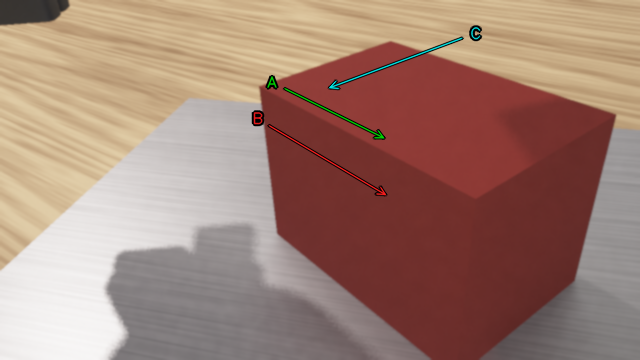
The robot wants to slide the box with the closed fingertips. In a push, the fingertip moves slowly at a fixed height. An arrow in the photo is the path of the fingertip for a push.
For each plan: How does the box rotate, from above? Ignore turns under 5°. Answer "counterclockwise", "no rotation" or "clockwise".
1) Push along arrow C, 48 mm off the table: counterclockwise
